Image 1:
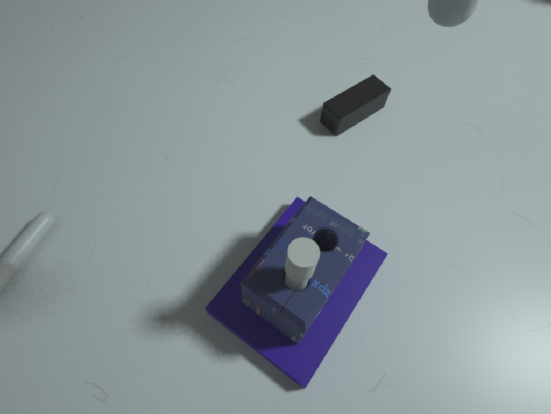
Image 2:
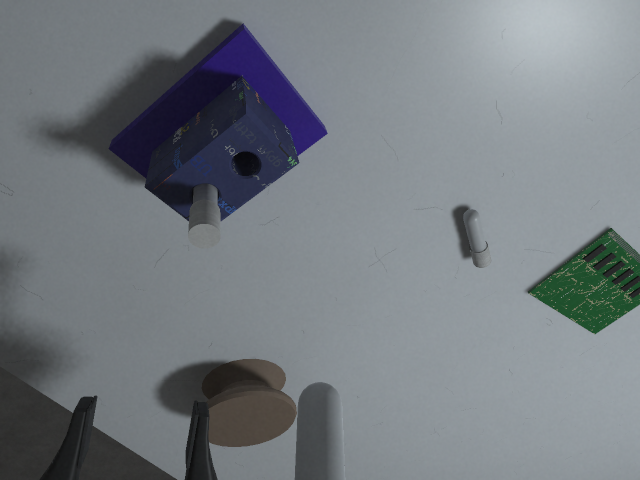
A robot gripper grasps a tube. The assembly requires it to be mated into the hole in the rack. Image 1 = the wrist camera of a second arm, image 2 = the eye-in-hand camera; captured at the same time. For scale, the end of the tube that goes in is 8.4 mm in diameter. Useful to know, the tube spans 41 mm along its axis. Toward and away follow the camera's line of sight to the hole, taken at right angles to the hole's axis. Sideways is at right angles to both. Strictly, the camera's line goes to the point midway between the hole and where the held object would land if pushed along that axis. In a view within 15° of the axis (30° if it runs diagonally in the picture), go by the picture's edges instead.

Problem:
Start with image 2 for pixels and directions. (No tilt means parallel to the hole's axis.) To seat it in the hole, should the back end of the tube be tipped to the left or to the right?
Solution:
right
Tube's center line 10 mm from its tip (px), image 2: (319, 436)
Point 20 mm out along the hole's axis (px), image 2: (248, 197)
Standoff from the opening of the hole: 88.5 mm
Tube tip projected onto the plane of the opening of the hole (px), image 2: (273, 161)
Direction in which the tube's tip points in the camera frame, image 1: [0.13, 0.44, 0.89]
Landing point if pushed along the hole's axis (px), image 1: (347, 231)
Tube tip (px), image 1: (446, 21)
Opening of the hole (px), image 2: (245, 165)
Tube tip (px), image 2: (319, 385)
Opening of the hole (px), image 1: (324, 239)
